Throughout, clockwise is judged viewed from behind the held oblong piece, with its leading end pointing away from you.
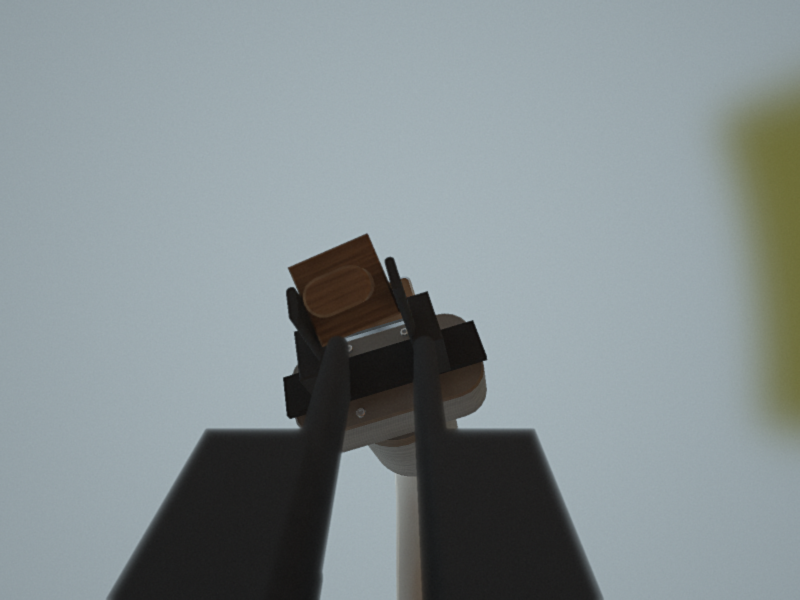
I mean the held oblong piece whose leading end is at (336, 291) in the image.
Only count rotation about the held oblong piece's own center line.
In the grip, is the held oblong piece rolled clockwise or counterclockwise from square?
Clockwise

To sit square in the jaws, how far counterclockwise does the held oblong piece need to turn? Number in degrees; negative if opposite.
6
